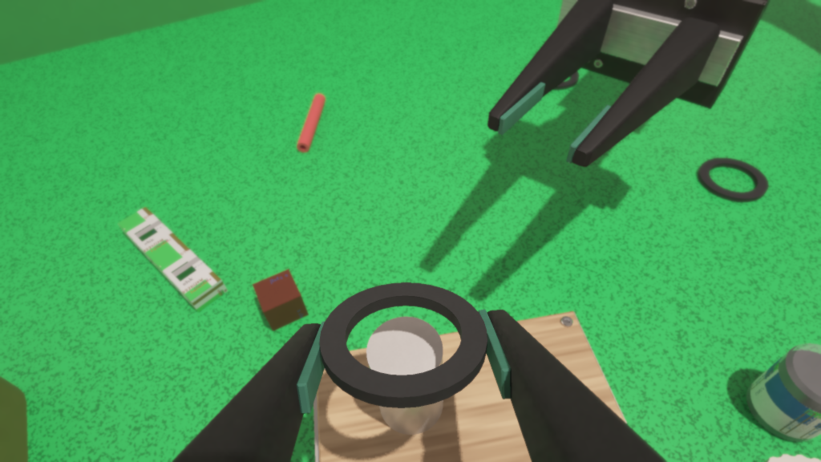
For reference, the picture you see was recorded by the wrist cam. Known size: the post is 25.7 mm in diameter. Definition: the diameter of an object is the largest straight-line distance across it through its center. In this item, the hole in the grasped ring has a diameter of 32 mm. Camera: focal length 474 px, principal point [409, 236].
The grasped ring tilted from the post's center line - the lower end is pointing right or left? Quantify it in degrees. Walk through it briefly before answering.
Lower end at [403, 342]
10 mm back along its center line: [402, 314]
If it were straight, that would be at [401, 323]
The difference has a component of 2.5 px right
At about 3.76 px/mm, that's 2.5 / 3.76 = 0.7 mm
Its back end leans asin(0.7 / 10) = 4° that way, so its lower end points left
=> left, 4°
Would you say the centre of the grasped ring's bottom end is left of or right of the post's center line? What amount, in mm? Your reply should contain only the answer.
0.0 mm
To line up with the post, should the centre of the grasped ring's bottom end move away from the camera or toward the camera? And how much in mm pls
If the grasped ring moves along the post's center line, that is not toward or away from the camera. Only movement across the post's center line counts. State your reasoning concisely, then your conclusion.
Lower end at [403, 342], post at [404, 349]
Gap along the axis ≈ 25.1 mm
Pushed straight on, it lands at [408, 381]
Its miss has a component of 31.9 px toward the camera
Scale that way ≈ 2.83 px/mm
Offset = 31.9 / 2.83 = 11.3 mm
=> away, 11.3 mm
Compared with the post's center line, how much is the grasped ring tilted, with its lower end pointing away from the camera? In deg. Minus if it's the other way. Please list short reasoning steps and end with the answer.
If it were straight, the grasped ring would be seen about 29° from end-on
It's seen about 47° from end-on
Its back end leans 47 - 29 = 18° away from the camera, so its lower end points toward the camera
=> -18
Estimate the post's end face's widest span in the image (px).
76 px
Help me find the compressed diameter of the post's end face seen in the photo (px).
69 px
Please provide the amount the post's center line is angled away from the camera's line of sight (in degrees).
28°
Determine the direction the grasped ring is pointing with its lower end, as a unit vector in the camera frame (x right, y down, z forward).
[0.02, 0.86, 0.50]
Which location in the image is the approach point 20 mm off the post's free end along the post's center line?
[400, 317]
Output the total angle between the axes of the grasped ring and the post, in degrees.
18°
